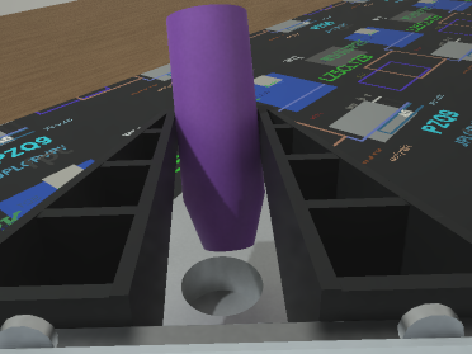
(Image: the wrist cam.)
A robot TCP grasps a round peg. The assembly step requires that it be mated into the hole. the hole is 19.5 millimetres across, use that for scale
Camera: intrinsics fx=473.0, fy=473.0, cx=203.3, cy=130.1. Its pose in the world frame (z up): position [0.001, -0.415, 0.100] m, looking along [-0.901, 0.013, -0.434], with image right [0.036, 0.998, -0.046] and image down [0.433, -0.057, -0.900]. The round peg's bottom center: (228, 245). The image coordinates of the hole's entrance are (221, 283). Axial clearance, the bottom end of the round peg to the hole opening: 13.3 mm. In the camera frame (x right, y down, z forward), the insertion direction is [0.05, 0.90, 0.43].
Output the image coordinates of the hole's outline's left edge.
(181, 284)
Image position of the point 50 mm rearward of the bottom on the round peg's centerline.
(207, 23)
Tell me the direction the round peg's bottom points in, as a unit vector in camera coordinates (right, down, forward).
[0.10, 0.99, -0.03]
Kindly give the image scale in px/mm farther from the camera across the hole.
3.0
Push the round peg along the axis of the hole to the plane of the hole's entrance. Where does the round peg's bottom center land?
(230, 290)
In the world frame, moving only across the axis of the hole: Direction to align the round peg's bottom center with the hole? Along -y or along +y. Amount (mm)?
-y, 1.8 mm
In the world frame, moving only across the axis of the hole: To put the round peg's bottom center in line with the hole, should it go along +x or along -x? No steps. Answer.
-x
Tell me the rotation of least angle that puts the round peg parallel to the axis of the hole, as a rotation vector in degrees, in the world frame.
[-2, 27, 0]
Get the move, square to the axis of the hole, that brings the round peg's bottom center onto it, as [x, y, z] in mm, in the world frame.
[-2.2, -1.8, 0.0]
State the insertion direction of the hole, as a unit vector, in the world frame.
[0.00, 0.00, -1.00]
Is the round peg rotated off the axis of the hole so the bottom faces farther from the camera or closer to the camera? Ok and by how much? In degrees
Closer, 27°
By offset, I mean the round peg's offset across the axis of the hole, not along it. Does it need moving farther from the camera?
Yes.
